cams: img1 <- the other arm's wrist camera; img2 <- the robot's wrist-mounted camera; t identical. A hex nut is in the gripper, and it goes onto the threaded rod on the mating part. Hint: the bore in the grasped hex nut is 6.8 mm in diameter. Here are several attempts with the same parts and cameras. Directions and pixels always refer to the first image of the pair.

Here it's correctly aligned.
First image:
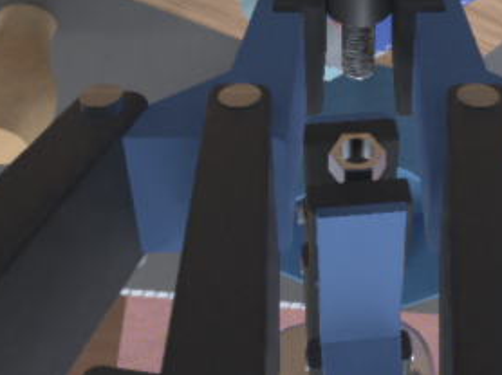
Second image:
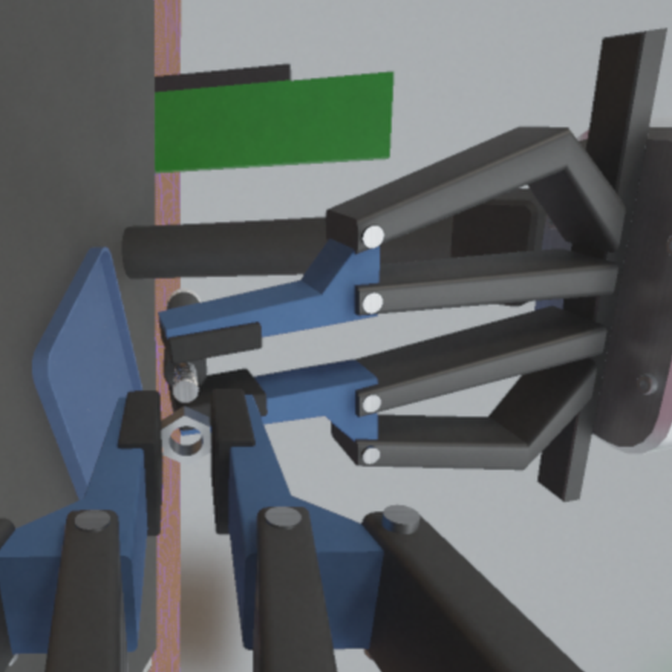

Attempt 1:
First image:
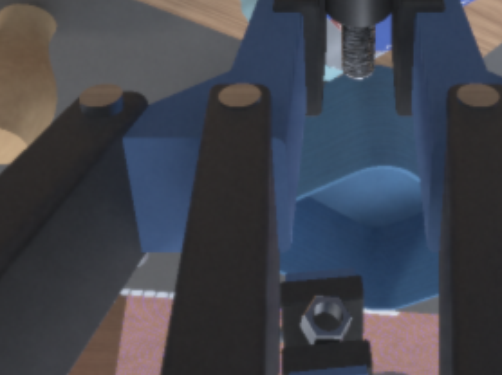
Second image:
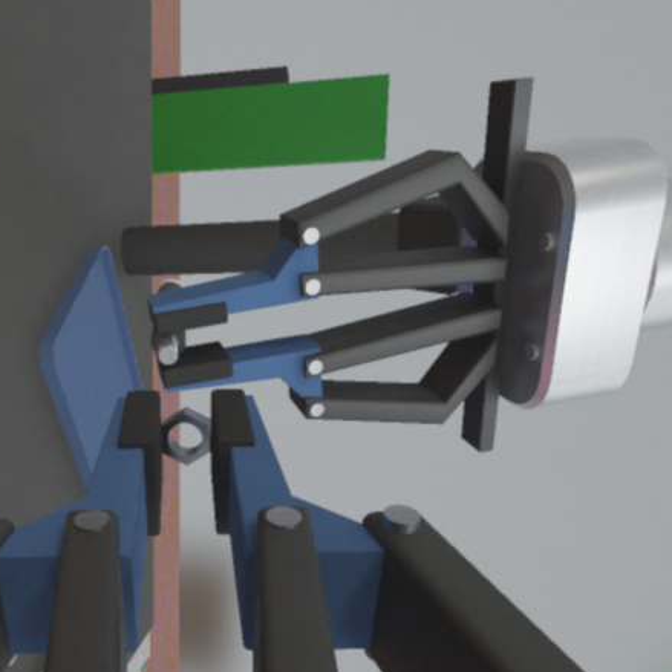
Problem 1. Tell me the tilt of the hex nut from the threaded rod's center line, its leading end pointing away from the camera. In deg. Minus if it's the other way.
-6
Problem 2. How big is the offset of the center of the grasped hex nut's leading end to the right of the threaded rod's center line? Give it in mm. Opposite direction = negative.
-6.3
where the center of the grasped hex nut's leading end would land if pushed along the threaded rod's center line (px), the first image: (322, 91)

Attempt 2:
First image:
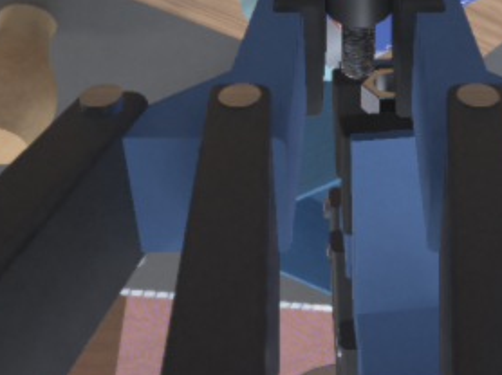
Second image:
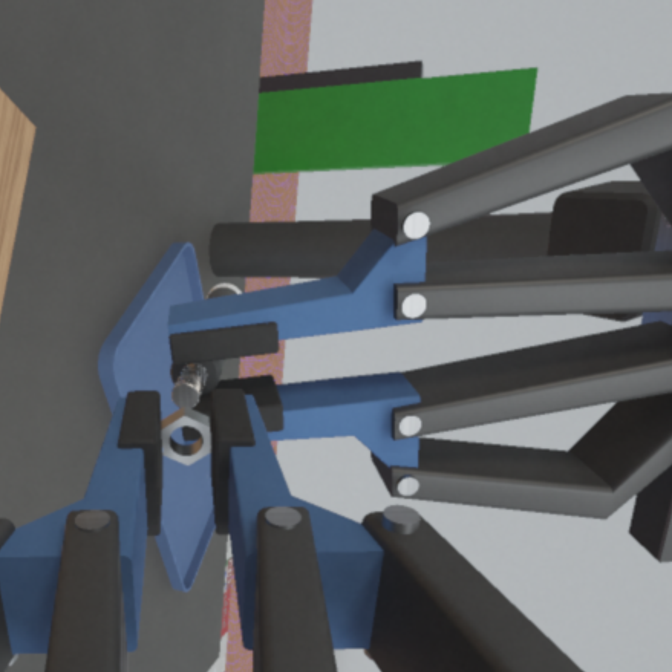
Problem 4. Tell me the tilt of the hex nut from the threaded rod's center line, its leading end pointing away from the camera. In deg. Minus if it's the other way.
10
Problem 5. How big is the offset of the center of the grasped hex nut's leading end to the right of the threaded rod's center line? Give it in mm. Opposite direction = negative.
6.1
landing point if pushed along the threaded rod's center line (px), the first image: (392, 68)

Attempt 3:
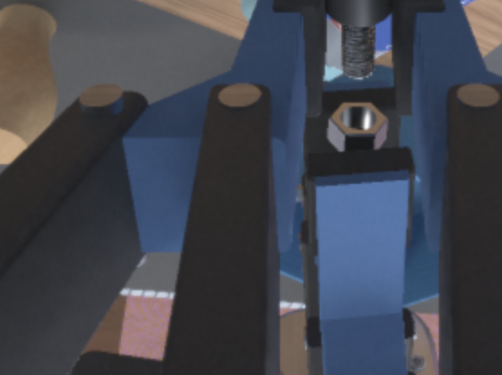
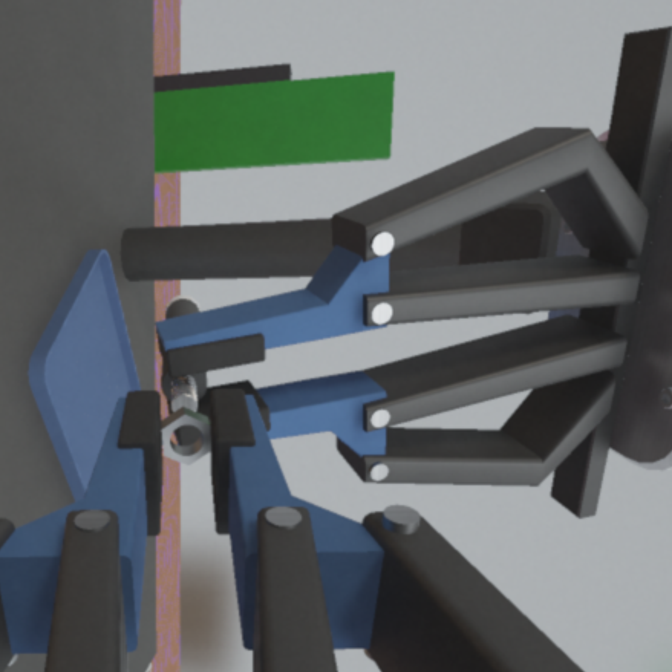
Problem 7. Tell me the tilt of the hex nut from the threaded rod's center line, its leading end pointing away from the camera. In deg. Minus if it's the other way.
5
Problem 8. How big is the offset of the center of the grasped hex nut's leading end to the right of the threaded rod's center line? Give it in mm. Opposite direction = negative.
0.2
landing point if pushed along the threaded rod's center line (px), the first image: (359, 68)

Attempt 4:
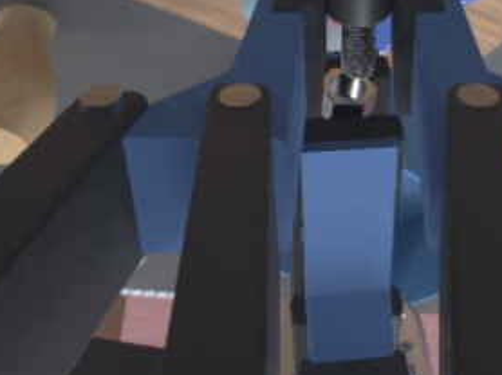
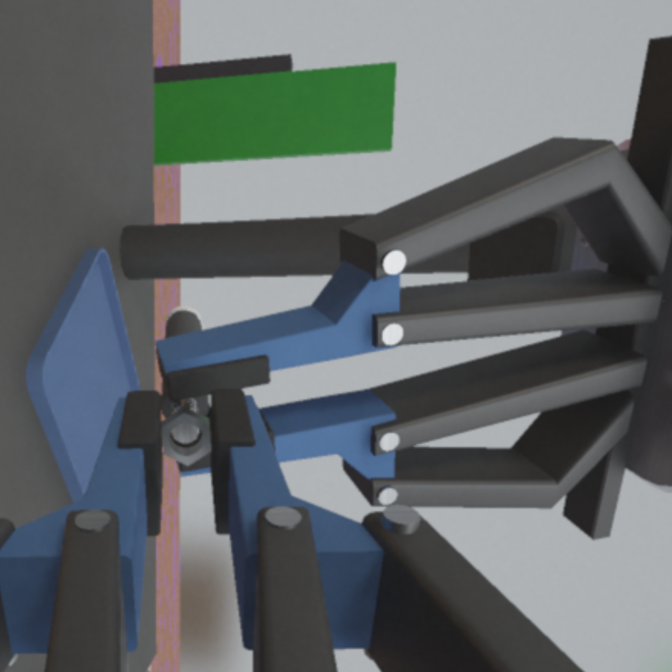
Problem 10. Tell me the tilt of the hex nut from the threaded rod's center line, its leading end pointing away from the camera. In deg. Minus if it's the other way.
1
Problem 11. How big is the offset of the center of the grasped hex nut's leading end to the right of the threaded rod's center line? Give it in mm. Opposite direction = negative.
-1.8
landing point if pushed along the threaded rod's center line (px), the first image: (347, 69)

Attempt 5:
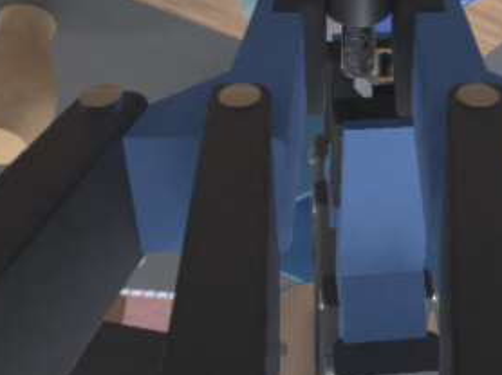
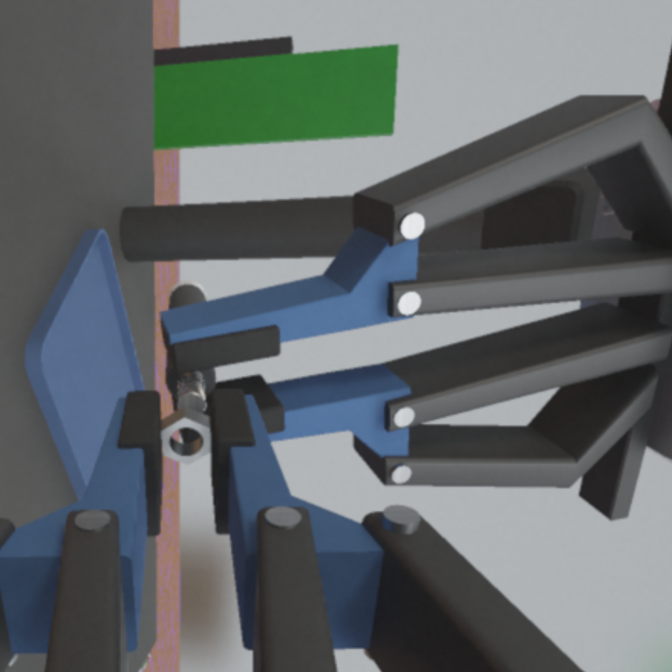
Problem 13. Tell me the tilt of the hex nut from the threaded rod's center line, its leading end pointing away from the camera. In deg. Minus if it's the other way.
0
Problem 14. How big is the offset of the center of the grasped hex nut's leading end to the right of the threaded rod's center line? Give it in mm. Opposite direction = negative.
4.8
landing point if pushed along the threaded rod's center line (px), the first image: (385, 62)
